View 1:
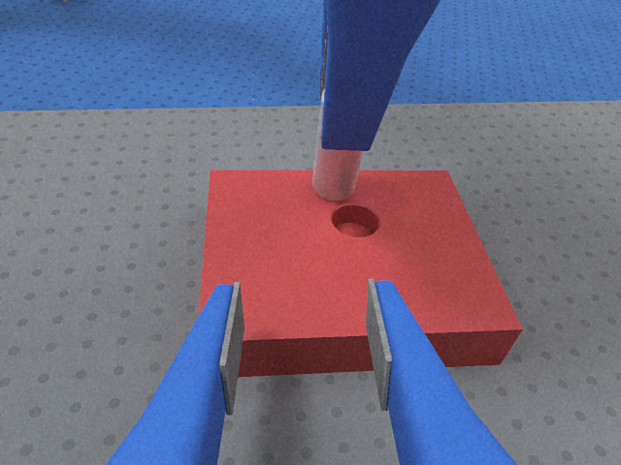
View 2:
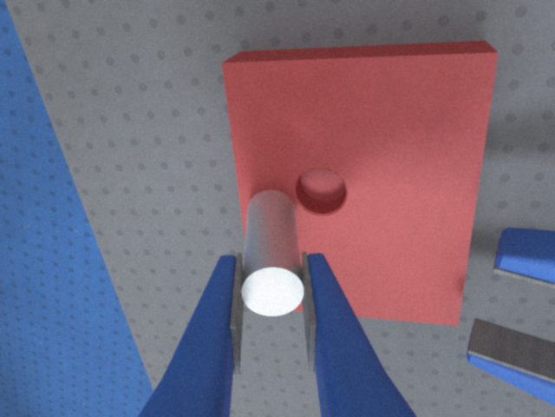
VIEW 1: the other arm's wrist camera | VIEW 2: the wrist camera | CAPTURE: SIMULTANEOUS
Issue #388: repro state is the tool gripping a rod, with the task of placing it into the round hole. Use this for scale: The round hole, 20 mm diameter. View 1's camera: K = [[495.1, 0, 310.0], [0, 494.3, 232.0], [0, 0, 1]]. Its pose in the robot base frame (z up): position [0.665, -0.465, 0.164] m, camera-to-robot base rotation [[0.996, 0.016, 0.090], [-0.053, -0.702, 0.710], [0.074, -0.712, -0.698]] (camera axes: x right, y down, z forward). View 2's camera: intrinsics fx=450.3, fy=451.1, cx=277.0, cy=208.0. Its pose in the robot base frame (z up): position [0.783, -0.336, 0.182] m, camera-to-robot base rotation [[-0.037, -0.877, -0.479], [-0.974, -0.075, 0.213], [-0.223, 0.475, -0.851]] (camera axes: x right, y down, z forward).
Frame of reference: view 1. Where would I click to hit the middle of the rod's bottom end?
(333, 182)

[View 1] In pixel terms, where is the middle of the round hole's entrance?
(355, 219)

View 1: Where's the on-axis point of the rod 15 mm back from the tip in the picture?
(337, 161)

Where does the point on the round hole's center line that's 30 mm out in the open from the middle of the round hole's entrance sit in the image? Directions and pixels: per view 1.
(366, 161)

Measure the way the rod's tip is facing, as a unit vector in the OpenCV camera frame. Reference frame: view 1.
[-0.06, 0.52, 0.85]

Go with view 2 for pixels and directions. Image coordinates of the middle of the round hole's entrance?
(320, 192)

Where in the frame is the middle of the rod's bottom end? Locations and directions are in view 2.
(271, 210)

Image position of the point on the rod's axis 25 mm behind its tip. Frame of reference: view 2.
(271, 246)

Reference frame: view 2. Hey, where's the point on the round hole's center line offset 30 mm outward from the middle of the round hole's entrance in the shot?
(307, 231)

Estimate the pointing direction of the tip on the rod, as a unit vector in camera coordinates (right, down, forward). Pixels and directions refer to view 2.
[-0.02, -0.50, 0.87]

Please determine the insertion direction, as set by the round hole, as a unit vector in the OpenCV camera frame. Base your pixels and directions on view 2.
[0.22, -0.47, 0.85]

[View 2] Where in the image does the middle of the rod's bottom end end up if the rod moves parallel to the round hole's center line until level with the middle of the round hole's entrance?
(273, 206)

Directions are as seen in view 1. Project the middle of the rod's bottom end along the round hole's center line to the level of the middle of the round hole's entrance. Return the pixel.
(332, 189)

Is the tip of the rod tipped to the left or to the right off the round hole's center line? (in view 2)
left

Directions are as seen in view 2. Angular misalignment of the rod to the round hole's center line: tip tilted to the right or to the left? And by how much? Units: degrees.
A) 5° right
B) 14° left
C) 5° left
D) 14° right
B

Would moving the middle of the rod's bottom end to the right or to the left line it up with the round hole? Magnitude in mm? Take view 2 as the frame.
15 mm right

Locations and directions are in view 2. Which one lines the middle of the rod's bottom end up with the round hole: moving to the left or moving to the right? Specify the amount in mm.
15 mm right

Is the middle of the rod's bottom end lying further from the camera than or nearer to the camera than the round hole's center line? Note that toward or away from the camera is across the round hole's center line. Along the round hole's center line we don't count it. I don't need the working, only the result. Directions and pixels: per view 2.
further

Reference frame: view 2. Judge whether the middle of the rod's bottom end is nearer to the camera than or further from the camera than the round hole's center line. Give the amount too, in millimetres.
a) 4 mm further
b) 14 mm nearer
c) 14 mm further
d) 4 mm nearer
c

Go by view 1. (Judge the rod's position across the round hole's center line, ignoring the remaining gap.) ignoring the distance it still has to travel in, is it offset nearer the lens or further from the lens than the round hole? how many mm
further from the lens, 17 mm
